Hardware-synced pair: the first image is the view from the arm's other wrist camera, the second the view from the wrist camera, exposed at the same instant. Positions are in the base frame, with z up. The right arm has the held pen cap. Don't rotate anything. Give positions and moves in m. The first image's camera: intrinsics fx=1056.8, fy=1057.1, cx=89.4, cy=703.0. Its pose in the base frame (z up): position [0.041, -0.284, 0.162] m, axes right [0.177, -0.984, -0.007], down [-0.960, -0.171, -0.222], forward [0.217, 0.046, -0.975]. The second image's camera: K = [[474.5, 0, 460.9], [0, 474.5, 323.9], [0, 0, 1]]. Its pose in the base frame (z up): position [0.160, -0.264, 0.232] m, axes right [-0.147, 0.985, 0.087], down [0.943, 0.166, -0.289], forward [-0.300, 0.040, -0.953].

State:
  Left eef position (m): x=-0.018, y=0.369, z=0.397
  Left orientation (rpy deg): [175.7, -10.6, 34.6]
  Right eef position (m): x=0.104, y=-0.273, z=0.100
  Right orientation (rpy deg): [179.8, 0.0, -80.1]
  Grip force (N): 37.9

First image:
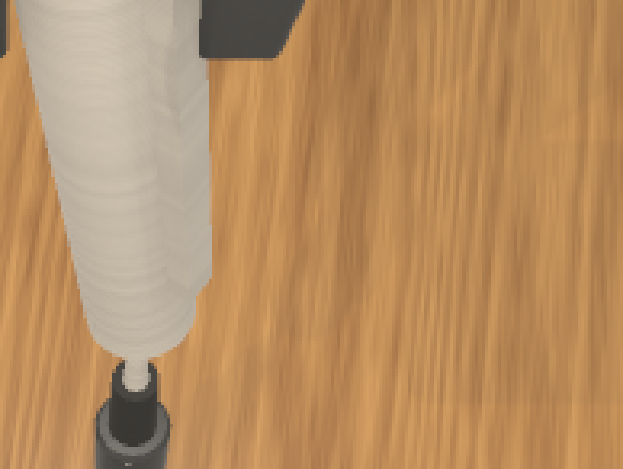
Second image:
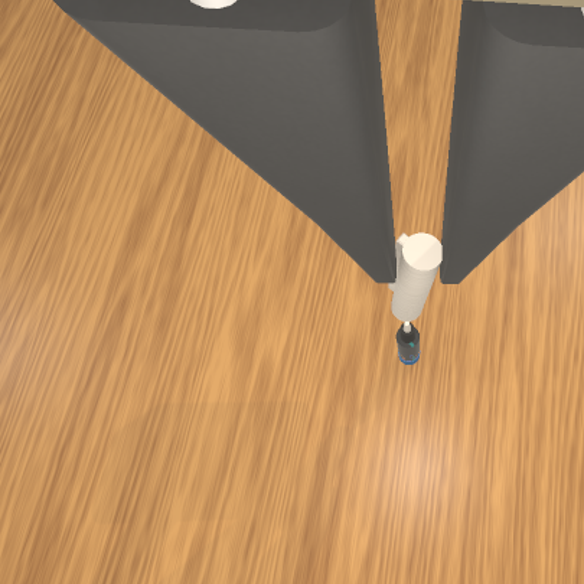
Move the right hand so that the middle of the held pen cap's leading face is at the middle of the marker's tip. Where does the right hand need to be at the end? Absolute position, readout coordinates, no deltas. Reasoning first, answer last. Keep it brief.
Now at x=0.104, y=-0.273, z=0.100
Move by x=0.003, y=0.000, z=-0.011
x: 0.104 + 0.003 = 0.107
y: -0.273 + 0.000 = -0.273
z: 0.100 - 0.011 = 0.089
=> x=0.107, y=-0.273, z=0.089
